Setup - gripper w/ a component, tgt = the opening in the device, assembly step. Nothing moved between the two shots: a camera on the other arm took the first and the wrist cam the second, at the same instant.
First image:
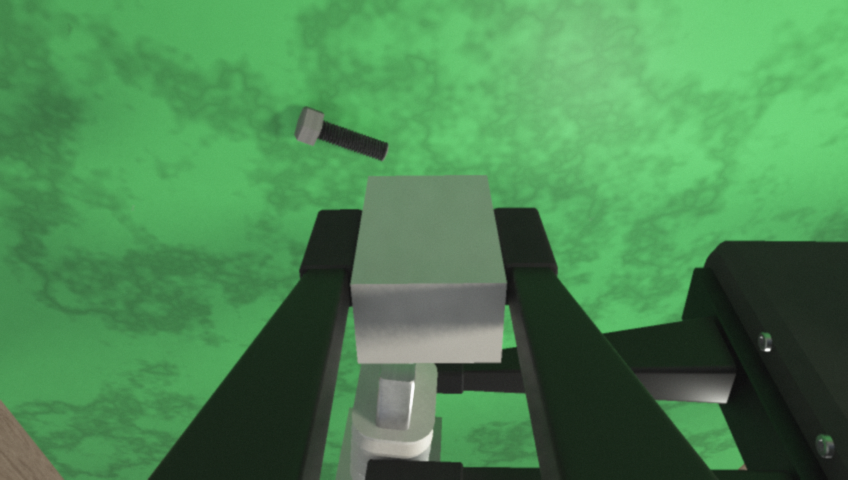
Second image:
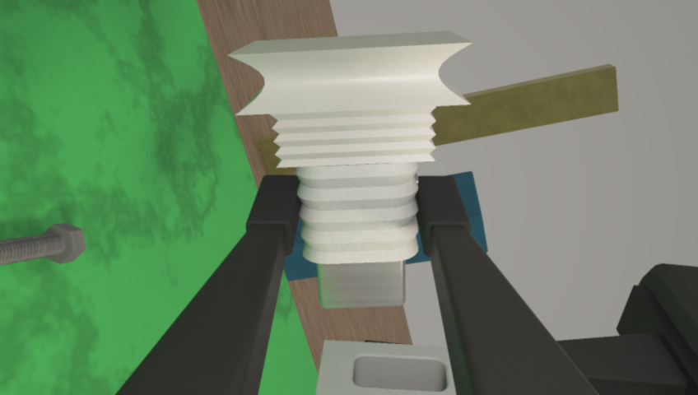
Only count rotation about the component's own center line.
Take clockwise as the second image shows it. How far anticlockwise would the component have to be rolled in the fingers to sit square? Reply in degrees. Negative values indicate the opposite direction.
+0.2
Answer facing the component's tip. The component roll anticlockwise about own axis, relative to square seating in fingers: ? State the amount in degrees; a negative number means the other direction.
+0.2
